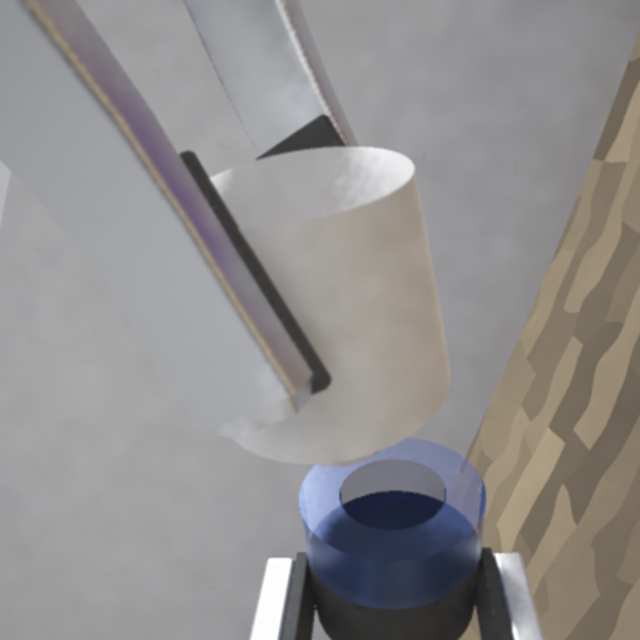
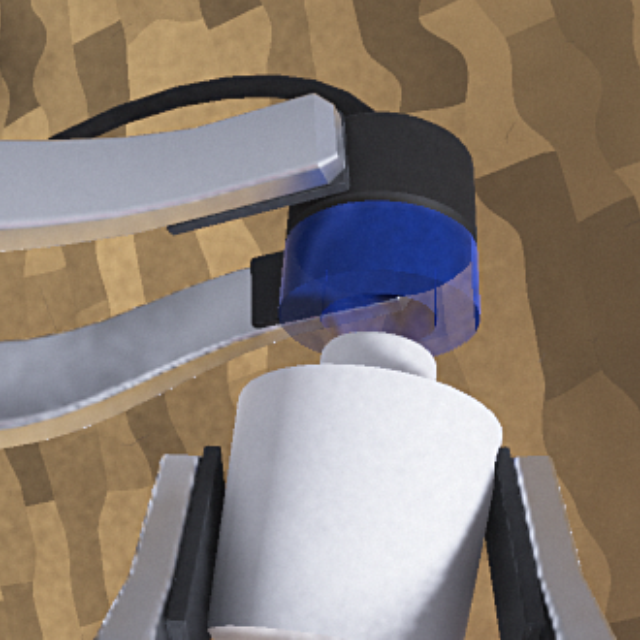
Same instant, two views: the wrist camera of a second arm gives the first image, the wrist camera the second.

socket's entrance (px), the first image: (392, 492)
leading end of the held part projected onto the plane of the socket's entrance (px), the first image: (346, 482)
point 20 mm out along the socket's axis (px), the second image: (373, 479)
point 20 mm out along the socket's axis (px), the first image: (389, 359)
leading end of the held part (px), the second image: (379, 359)
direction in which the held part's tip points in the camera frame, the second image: [0.16, -0.74, 0.65]
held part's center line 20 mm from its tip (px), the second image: (352, 531)
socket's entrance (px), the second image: (378, 321)

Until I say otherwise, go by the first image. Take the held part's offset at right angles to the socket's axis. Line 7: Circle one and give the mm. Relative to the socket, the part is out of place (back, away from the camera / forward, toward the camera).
Back, away from the camera, 2.5 mm
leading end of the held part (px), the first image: (342, 433)
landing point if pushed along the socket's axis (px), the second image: (381, 295)

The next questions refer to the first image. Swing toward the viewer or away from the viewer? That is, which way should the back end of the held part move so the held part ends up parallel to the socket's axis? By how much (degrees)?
5 degrees away

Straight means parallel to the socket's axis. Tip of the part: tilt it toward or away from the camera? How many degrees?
Toward, 5°

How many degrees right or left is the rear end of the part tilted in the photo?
5° left.

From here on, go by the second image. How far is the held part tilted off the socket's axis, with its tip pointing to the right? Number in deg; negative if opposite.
6

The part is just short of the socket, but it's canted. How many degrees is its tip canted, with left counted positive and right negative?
-6°
